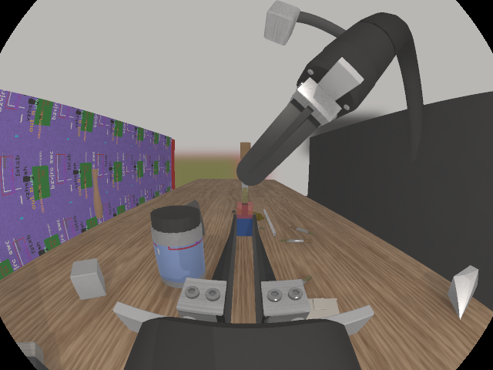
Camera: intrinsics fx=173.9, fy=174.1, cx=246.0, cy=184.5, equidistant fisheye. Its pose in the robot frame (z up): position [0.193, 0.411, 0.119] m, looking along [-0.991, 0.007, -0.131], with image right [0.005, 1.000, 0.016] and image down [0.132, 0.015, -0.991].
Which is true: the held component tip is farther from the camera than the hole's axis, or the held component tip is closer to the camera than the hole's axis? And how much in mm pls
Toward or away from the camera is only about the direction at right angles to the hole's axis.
Unclear from this view: probably between 12.0 mm closer and 2.0 mm farther. I'd look again from closer, or from another side.
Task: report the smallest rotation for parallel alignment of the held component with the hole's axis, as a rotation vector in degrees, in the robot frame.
[0, 0, 0]
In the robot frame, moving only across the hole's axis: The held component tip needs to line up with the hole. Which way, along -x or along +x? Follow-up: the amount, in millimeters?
Hard to tell from this view: somewhere between 4.0 mm -x and 10.0 mm +x. I'd look again from closer, or from another side.
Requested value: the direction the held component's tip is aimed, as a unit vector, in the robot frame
[-0.01, 0.00, -1.00]
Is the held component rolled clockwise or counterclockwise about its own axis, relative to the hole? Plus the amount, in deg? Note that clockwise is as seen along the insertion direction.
Can't tell exactly from this view: probably between 56° clockwise and 29° counterclockwise. A closer look or another angle would help.
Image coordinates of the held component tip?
(244, 203)
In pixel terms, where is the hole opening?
(244, 203)
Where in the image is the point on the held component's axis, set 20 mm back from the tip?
(245, 178)
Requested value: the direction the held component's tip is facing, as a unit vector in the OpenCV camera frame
[-0.02, 0.99, 0.14]
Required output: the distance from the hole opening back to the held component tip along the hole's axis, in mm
0.2
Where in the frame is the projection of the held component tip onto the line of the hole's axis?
(244, 203)
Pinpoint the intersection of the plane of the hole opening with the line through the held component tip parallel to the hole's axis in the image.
(244, 203)
